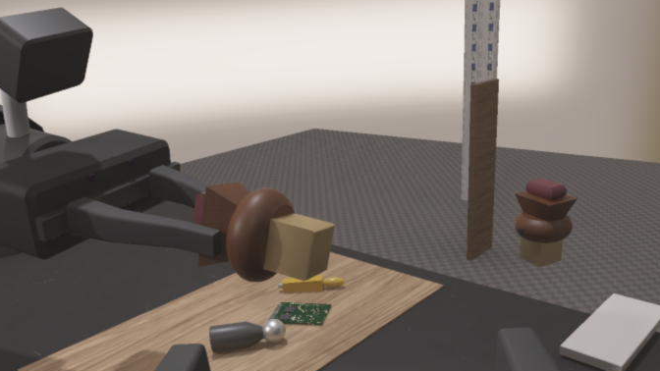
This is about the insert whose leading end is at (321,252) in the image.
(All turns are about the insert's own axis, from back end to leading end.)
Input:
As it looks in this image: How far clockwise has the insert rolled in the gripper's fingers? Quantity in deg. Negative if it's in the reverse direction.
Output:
14

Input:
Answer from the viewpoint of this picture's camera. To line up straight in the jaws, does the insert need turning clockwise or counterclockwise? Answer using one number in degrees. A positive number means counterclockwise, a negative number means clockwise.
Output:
14

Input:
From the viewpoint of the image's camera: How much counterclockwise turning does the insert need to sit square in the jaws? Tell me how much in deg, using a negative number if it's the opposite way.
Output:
14
